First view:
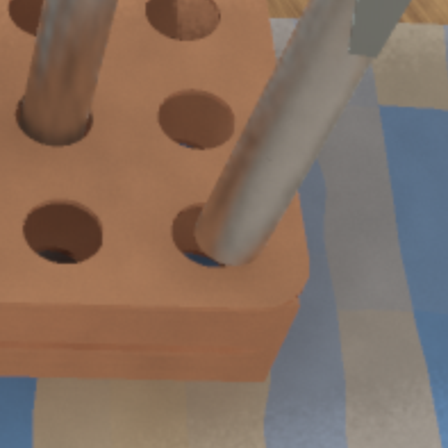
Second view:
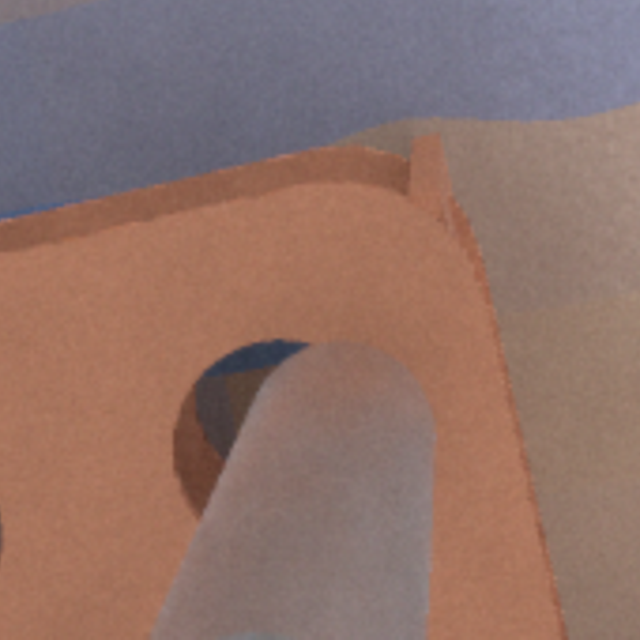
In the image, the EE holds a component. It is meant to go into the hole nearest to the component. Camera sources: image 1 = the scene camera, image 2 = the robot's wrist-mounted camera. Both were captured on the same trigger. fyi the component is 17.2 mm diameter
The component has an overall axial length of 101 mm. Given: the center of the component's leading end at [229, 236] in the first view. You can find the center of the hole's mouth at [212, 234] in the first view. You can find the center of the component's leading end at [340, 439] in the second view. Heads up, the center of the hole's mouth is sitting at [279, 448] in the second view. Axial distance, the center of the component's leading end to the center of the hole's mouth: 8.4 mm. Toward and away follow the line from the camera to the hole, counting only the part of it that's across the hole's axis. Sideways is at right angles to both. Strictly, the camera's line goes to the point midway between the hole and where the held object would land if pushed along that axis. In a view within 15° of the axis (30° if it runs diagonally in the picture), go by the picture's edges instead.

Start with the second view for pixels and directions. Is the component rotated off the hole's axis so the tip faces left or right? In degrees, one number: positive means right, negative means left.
1
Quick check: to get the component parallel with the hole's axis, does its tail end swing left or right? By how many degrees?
Right, 1°
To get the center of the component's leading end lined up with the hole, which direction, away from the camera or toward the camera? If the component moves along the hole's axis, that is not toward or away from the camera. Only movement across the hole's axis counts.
Away
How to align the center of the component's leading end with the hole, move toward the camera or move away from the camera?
Away
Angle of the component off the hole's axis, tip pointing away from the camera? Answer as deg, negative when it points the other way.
4
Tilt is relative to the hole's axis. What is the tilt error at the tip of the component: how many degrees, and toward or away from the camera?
4° away from the camera
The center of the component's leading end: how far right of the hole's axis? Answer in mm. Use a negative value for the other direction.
5.4
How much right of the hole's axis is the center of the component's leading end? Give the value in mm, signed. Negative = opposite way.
5.4
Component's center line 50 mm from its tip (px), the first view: [300, 104]
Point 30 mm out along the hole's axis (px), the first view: [240, 158]
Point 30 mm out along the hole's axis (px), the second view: [256, 549]
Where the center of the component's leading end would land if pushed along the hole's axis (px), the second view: [344, 415]
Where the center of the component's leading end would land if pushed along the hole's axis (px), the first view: [221, 256]
